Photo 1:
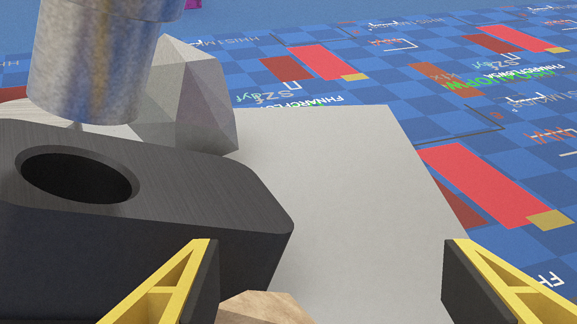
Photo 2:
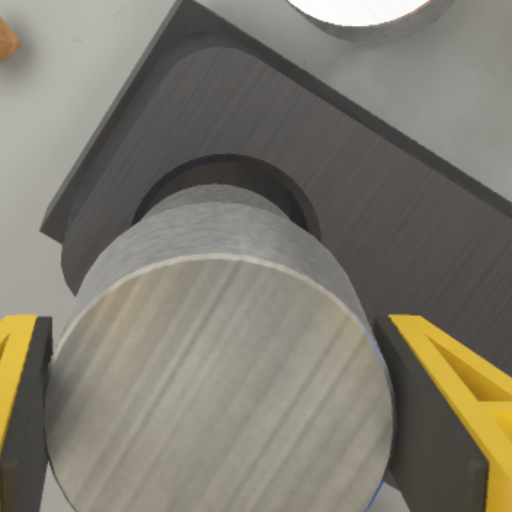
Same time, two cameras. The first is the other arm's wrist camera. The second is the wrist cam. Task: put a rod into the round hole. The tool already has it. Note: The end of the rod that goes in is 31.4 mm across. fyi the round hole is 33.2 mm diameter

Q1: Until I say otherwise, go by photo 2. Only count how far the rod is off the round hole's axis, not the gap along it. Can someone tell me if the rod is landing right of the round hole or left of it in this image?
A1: It's landing left of it.
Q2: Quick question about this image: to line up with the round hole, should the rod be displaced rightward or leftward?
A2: It should be displaced rightward.
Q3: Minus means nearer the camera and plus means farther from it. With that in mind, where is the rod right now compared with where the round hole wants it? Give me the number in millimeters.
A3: -3.2 mm
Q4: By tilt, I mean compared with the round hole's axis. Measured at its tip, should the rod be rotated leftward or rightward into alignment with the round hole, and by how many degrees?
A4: Leftward, 4.1°
